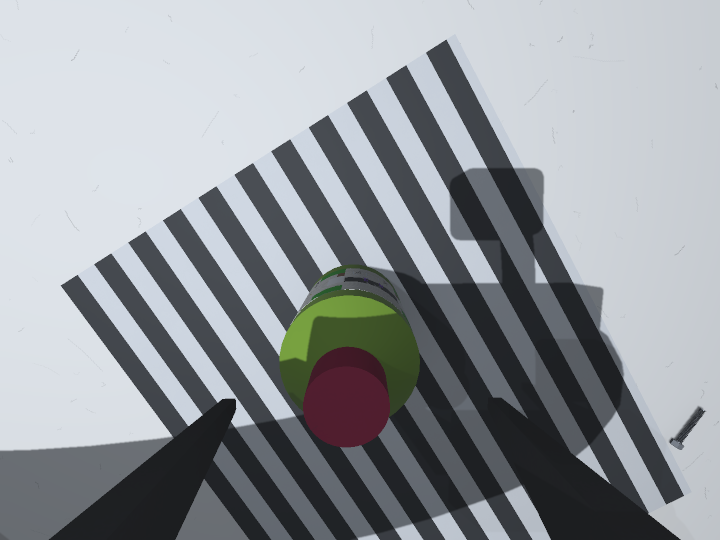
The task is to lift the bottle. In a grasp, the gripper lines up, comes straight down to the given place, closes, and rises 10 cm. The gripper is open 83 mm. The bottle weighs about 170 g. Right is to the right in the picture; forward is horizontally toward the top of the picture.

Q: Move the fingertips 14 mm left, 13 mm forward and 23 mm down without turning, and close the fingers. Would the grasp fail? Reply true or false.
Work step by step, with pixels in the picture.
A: Open fingertips: (217, 342) and (434, 341)
Their height above the table: 89 mm
Way in: clear.
The fingers overlap it by 27 mm from their tips.
They meet a corner or a slope.
That's too steep for friction to hold.
Answer: true
